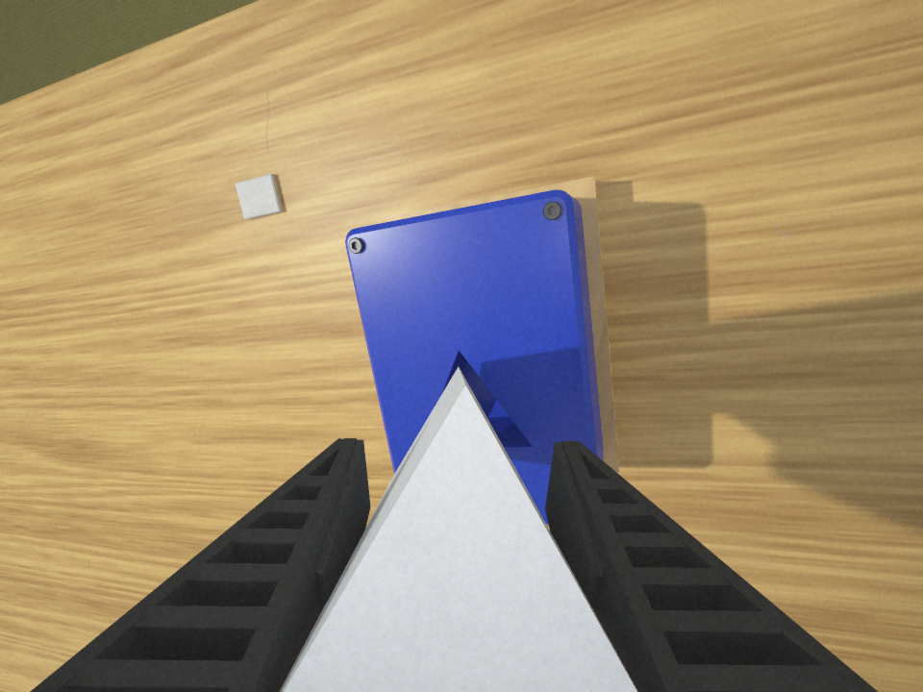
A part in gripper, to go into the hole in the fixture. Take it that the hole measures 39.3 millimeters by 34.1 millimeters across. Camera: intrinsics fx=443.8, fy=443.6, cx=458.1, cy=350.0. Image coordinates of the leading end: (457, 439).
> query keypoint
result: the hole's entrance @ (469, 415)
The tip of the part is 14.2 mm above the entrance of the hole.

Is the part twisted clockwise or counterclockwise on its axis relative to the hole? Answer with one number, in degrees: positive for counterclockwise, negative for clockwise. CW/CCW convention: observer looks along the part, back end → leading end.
-8
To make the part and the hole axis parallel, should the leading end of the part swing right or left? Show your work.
Leading end at (457, 439)
50 mm back along its center line: (458, 487)
If it were straight, that would be at (380, 553)
The difference has a component of 72.2 px right
At about 4.89 px/mm, that's 72.2 / 4.89 = 14.8 mm
Its back end leans asin(14.8 / 50) = 17° that way, so its leading end points left
So: right
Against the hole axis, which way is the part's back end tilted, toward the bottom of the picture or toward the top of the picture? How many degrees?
17° up
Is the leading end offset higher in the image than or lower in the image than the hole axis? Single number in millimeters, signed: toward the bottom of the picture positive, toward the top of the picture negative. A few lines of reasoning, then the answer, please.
Leading end at (457, 439), hole at (469, 415)
Gap along the axis ≈ 14.2 mm
Pushed straight in, it lands at (470, 420)
Its miss has a component of 4.2 px toward the bottom of the picture
Scale that way ≈ 2.77 px/mm
Offset = 4.2 / 2.77 = 1.5 mm
So: 1.5
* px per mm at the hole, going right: 2.9
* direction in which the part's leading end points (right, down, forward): [-0.01, 0.02, 1.00]
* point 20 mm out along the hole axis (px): (450, 443)
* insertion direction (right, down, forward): [0.30, -0.27, 0.91]
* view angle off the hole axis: 29°
